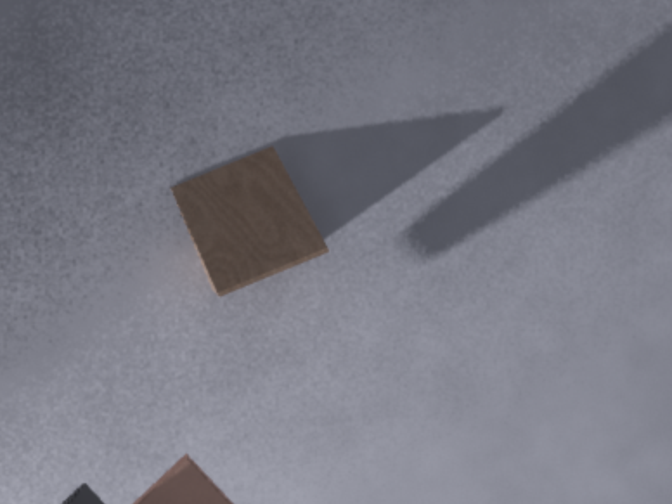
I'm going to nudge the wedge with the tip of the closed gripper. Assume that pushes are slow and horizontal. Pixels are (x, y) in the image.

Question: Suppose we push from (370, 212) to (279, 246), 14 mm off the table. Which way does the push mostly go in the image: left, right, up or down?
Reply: left

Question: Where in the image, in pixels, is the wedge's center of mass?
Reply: (251, 233)

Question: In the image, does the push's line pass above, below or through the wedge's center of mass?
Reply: Below it

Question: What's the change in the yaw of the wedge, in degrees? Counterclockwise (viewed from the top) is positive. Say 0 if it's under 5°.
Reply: -11
